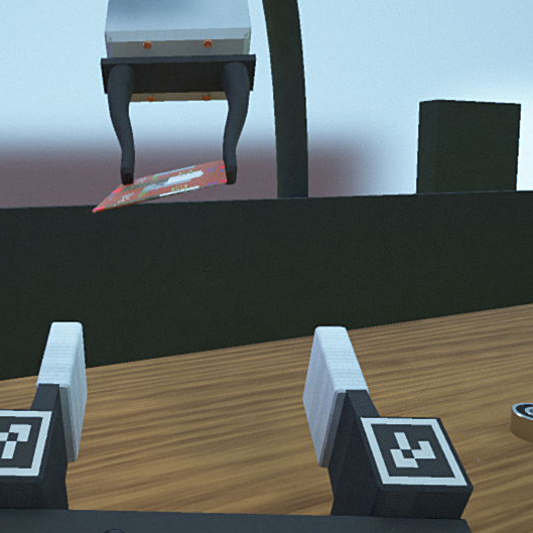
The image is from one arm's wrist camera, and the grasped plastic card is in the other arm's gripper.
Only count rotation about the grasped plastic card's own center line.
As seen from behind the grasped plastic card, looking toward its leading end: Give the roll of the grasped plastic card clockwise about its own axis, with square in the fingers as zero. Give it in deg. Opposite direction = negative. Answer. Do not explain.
+12
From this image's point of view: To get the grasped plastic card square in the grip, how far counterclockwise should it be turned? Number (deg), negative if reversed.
-12
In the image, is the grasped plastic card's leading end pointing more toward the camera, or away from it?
Toward
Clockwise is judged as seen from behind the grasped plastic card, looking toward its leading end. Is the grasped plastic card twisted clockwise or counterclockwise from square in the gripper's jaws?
Clockwise
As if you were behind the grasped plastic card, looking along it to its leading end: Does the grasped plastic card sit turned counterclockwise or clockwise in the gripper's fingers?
Clockwise
